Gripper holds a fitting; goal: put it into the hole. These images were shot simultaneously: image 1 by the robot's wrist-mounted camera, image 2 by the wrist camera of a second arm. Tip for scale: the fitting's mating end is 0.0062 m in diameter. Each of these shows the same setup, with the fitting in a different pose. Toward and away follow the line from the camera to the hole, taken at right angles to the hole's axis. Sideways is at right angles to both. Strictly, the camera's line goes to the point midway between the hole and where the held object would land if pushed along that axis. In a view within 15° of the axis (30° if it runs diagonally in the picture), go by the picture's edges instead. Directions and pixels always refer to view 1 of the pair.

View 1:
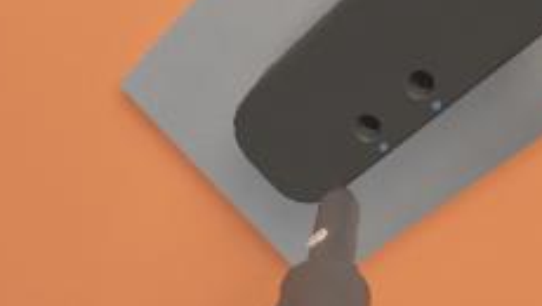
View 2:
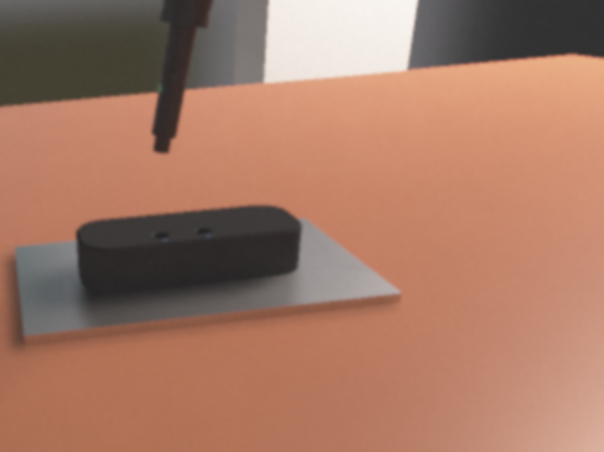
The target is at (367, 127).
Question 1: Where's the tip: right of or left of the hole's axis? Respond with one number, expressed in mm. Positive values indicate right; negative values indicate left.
+1.9

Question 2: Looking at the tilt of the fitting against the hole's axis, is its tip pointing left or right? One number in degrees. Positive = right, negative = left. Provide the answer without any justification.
-6.9
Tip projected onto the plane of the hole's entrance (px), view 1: (372, 136)
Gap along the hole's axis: 33.5 mm

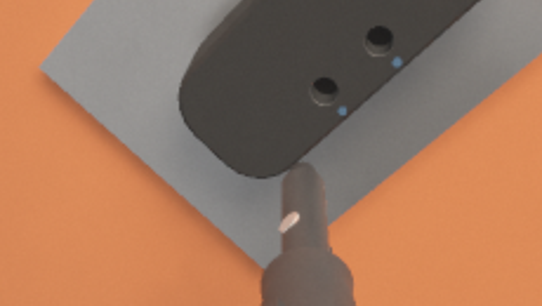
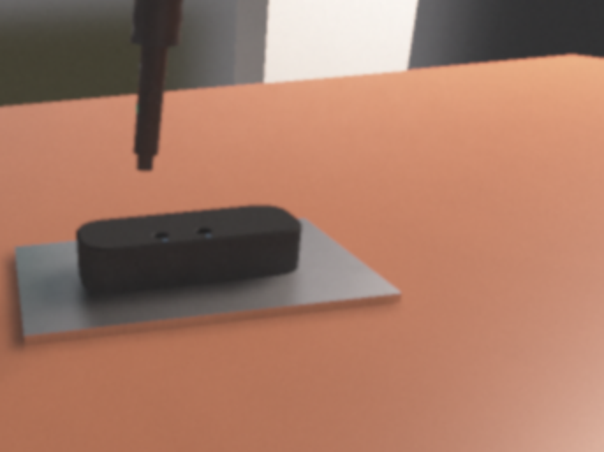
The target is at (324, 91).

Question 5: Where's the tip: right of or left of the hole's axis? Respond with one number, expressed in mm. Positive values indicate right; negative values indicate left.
-1.4

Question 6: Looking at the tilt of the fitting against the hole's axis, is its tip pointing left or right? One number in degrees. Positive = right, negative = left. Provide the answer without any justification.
-6.3
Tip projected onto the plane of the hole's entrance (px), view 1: (312, 120)
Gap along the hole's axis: 27.8 mm

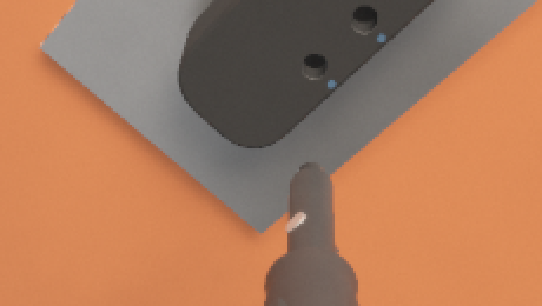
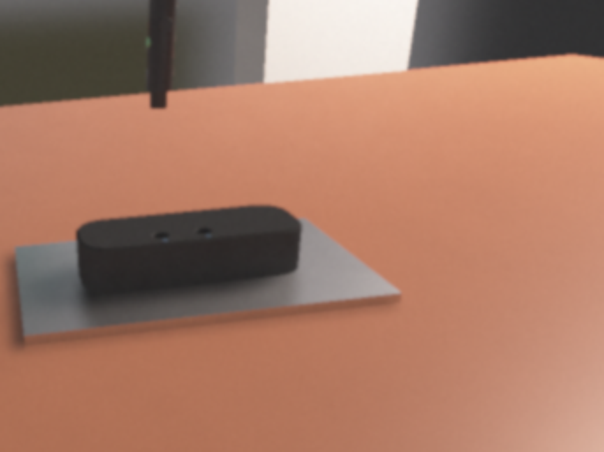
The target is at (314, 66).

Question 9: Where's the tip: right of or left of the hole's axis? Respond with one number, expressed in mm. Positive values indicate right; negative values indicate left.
+0.1

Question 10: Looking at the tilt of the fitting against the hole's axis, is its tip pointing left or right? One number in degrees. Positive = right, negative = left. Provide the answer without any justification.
-0.9
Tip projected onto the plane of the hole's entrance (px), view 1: (314, 73)
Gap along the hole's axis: 49.0 mm
